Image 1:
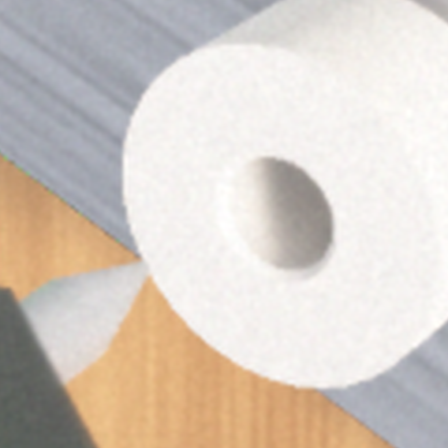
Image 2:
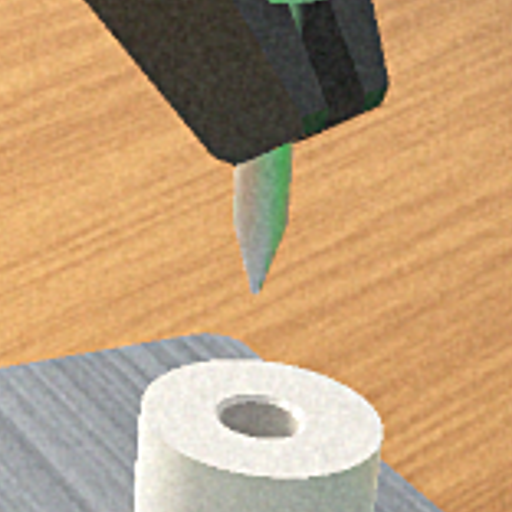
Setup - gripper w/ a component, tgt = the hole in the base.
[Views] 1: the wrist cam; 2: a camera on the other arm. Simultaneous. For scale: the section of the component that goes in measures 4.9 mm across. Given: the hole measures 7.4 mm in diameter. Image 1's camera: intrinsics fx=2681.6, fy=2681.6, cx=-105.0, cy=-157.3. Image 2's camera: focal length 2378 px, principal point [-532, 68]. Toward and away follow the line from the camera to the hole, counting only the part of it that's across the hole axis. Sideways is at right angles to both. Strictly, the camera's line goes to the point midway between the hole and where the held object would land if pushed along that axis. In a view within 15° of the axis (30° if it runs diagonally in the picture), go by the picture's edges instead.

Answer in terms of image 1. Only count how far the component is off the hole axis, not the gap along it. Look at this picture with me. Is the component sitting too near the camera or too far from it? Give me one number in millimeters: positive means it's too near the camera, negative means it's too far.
+2 mm
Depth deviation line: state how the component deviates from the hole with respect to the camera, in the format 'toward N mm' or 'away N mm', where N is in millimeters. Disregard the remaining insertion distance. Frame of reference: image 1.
toward 2 mm
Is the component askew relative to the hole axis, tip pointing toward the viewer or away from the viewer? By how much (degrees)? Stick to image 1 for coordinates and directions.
away, 0.9 degrees
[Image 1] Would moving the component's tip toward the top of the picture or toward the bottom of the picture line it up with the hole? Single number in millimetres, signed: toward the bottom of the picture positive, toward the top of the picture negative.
2
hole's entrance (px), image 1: [275, 217]
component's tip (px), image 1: [144, 267]
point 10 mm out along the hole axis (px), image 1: [186, 279]
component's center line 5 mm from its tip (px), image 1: [96, 302]
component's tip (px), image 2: [255, 292]
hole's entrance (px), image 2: [260, 416]
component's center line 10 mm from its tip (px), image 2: [261, 195]
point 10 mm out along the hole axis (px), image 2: [269, 324]
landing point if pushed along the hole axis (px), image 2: [243, 425]
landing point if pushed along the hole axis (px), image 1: [275, 177]
